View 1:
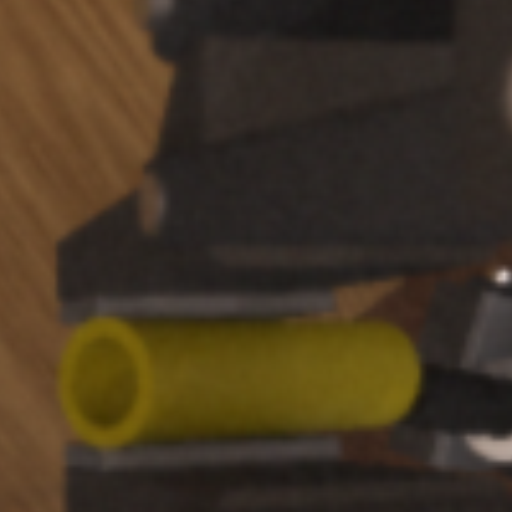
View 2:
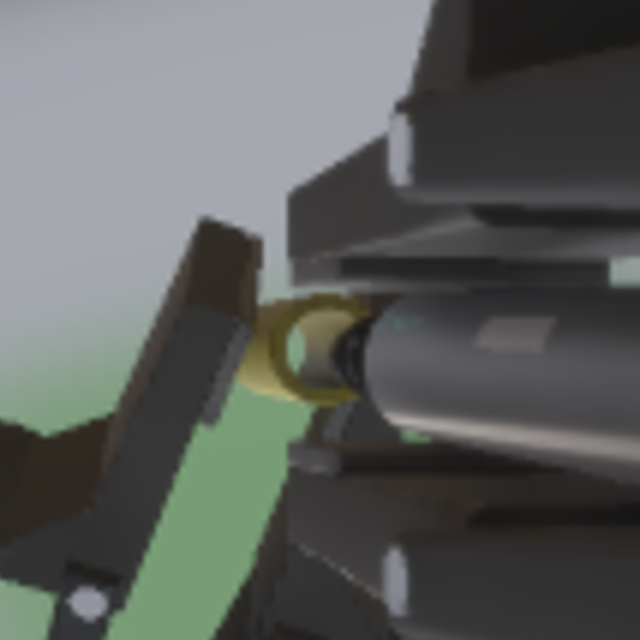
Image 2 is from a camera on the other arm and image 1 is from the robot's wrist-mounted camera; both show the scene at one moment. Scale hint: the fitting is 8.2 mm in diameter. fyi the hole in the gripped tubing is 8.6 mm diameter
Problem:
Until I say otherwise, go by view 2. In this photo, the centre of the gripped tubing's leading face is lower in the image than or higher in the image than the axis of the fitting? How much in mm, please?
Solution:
0.4 mm higher

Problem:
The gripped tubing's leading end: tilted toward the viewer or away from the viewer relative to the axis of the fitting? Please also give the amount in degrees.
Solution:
6.5° toward

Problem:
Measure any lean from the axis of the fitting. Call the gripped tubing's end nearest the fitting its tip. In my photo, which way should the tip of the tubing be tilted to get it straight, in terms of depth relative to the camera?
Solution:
Away from the camera

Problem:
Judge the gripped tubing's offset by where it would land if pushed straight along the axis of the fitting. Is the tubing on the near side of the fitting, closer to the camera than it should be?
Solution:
Yes
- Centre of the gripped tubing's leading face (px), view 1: [374, 373]
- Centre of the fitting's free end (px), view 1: [404, 393]
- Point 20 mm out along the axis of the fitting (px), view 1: [303, 377]
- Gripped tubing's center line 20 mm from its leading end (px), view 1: [265, 377]
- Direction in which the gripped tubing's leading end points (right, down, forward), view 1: [0.69, -0.04, 0.72]
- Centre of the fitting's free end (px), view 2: [359, 356]
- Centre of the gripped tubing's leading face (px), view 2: [327, 349]
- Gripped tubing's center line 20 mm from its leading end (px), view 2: [299, 349]
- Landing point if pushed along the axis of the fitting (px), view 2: [344, 351]
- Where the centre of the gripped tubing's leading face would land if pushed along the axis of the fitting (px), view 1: [405, 378]

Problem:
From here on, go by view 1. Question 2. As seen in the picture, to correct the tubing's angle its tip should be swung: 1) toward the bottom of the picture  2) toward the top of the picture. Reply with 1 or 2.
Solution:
1

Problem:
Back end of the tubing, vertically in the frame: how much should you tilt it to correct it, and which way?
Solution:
6.5°, up
